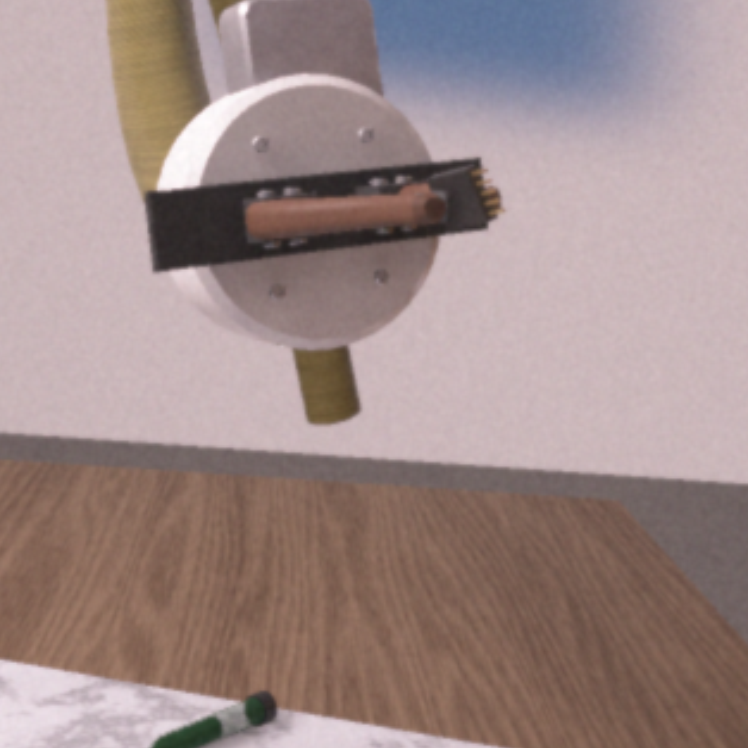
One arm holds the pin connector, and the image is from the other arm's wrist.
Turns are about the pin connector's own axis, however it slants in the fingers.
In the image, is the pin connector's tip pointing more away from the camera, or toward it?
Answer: toward
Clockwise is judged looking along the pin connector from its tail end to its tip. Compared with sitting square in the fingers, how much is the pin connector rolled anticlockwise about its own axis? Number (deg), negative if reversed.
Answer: -18
